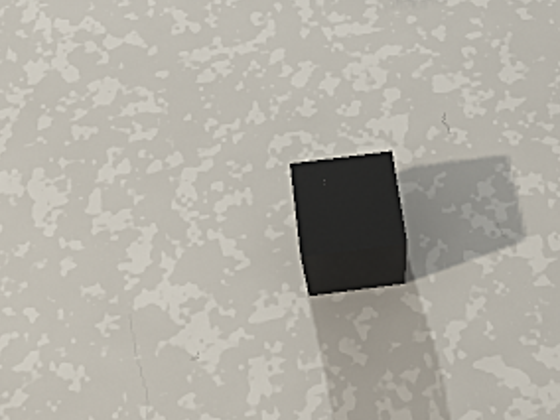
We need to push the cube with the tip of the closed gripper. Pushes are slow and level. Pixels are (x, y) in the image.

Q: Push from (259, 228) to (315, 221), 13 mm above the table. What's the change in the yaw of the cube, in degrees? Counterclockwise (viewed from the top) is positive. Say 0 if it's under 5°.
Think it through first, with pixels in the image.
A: In the image, it goes mostly right.
The center of mass is at (349, 225). Projected to the push's height, it's at (349, 233).
The push's line passes above the center of mass.
Pushing right, above the center of mass, turns it clockwise.
Answer: -11
